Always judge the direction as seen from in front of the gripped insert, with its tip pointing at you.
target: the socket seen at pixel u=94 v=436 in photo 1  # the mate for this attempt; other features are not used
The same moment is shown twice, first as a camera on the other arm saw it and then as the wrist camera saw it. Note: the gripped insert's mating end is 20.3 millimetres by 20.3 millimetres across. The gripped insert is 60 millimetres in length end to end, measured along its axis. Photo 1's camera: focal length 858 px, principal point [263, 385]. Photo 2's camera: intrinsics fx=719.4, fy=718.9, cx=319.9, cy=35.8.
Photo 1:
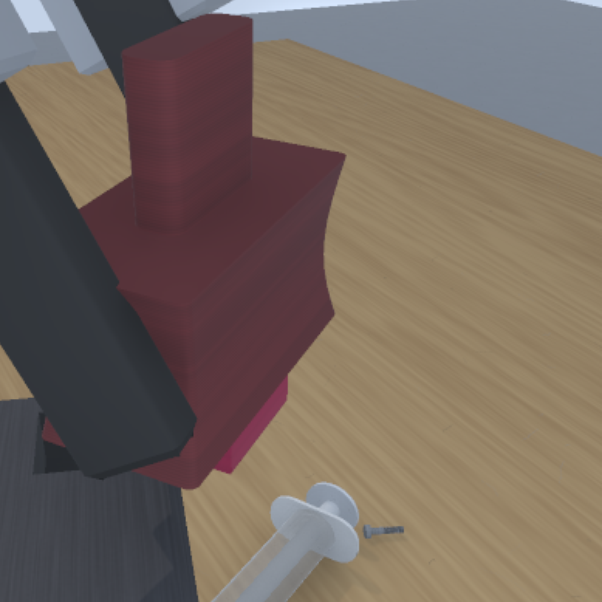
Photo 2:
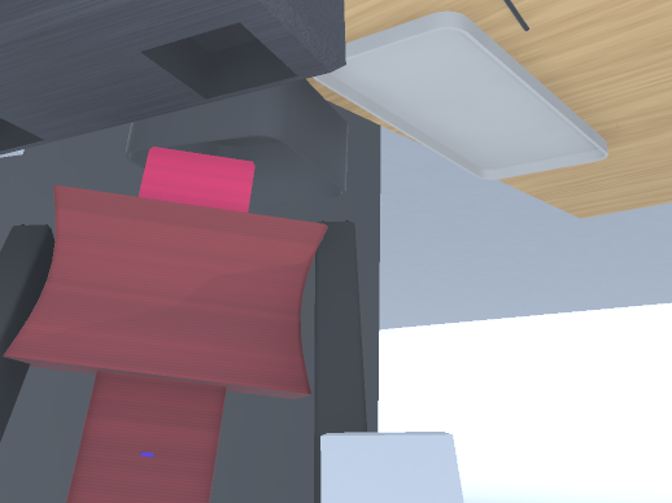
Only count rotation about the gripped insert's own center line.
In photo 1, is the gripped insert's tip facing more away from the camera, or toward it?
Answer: Away
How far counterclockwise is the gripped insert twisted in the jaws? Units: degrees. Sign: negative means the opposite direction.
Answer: 9.6
